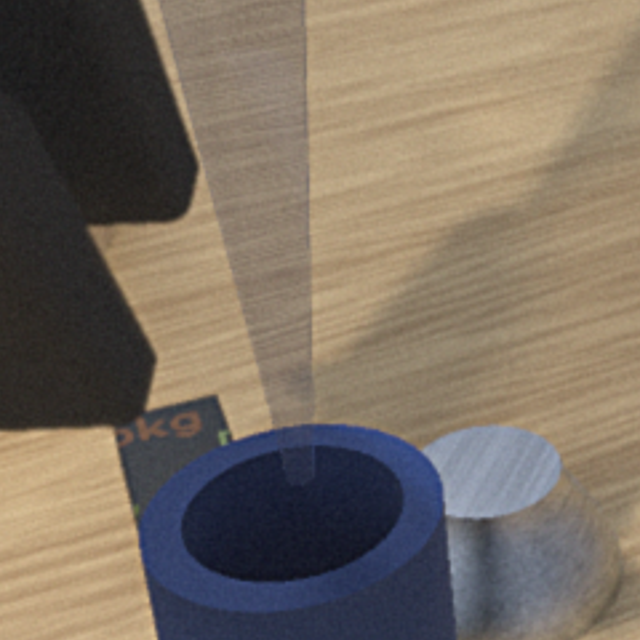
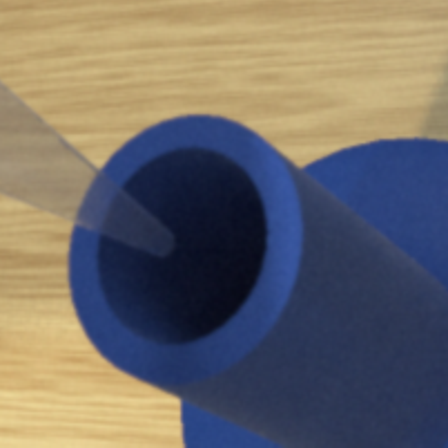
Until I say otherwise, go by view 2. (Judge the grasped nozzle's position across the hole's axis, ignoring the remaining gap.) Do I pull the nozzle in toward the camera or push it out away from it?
Push it out away from the camera, 1 mm.

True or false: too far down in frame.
True

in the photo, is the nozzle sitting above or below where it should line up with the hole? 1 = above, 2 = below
2

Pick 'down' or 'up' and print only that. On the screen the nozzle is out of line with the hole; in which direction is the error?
down
